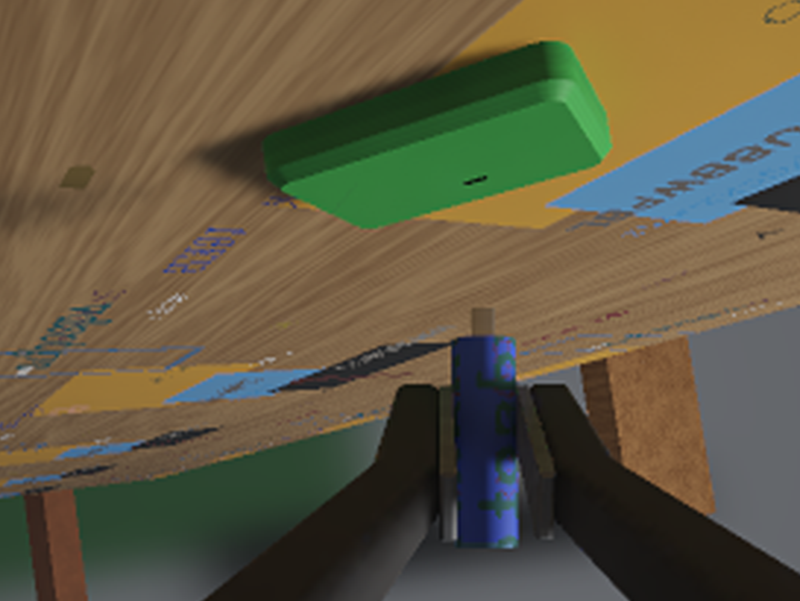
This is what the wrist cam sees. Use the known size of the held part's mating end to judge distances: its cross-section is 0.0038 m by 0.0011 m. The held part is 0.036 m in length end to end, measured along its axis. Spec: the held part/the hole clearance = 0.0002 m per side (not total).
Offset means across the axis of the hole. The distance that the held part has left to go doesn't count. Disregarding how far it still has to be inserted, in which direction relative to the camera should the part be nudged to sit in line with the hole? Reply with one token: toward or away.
away
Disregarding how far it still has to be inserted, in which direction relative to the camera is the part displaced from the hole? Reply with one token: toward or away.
toward
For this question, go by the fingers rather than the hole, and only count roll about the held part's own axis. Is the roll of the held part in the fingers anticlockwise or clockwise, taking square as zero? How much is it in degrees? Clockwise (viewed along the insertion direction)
Hard to tell from this view: somewhere between 17° clockwise and 38° anticlockwise. A closer look or another angle would help.
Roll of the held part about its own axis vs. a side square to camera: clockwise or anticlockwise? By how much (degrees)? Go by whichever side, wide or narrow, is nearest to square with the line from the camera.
Hard to tell from this view: somewhere between 32° clockwise and 23° anticlockwise. I'd look again from closer, or from another side.
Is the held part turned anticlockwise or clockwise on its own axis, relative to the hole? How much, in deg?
Hard to tell from this view: somewhere between 49° clockwise and 6° anticlockwise. A closer look or another angle would help.
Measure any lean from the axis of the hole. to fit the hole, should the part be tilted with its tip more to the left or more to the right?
left
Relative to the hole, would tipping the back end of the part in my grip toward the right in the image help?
Yes
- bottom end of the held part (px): [483, 308]
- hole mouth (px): [475, 180]
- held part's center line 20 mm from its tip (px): [484, 438]
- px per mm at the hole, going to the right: 6.4
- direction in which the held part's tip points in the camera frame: [-0.01, -1.00, 0.08]
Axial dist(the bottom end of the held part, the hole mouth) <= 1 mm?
no
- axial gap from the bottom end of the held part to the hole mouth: 20.7 mm
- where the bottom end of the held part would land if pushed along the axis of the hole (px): [462, 175]
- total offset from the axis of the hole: 3.7 mm
